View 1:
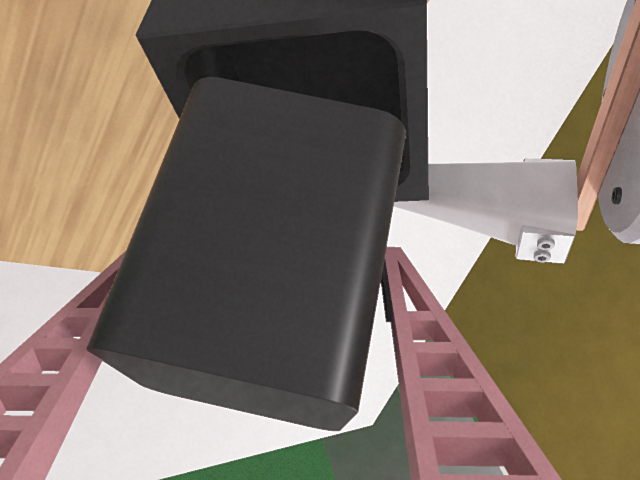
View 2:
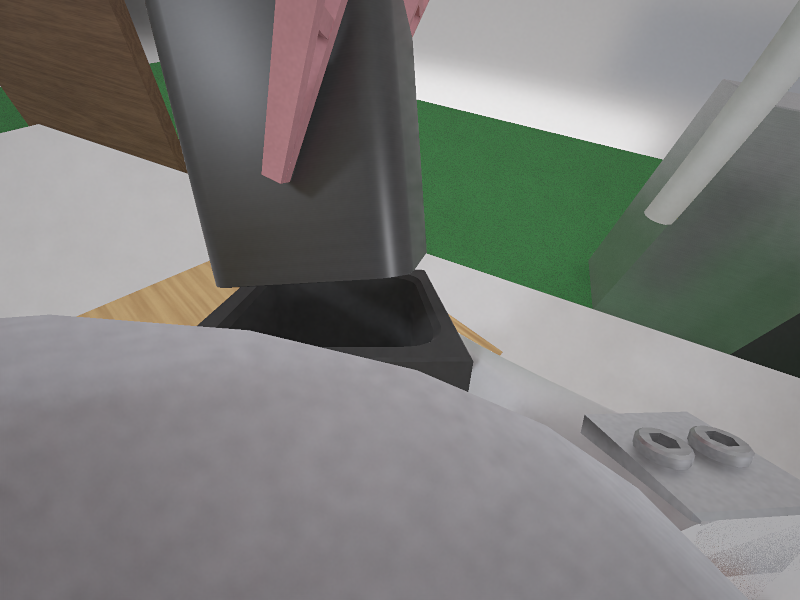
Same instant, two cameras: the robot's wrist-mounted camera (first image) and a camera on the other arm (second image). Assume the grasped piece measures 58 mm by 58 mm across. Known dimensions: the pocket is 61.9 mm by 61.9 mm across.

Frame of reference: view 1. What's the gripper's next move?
Swing the grasped piece's rear end 6.0 deg right and 9.5 deg to the near side, pivoting on its leading end. Twist it 14.4 deg counterclockwise, as seen from its rear end. Then guide it straight in.

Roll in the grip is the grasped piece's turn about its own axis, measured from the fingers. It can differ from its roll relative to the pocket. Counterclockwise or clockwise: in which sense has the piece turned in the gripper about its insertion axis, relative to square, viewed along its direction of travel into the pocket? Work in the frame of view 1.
Clockwise

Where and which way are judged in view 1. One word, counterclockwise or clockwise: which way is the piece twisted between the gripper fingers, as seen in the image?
clockwise

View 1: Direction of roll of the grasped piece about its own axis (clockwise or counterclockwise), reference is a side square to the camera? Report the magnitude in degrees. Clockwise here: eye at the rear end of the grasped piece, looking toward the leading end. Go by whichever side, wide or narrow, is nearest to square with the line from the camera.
7.9 deg counterclockwise
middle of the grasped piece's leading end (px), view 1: (297, 158)
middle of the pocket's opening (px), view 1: (301, 129)
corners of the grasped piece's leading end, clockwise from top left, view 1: (186, 70), (412, 115), (377, 221), (216, 187)
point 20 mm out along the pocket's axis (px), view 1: (294, 177)
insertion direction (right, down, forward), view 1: [0.09, -0.82, 0.56]
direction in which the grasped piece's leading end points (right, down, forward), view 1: [0.21, -0.88, 0.42]
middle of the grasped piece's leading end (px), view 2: (338, 266)
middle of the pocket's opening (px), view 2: (339, 298)
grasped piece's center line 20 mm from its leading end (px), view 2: (330, 206)
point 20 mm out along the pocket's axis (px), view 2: (338, 244)
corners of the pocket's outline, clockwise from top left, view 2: (276, 271), (413, 273), (441, 342), (207, 343)
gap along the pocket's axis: 12.3 mm
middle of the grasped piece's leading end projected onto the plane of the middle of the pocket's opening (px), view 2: (339, 298)
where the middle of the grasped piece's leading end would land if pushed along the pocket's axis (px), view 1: (301, 129)
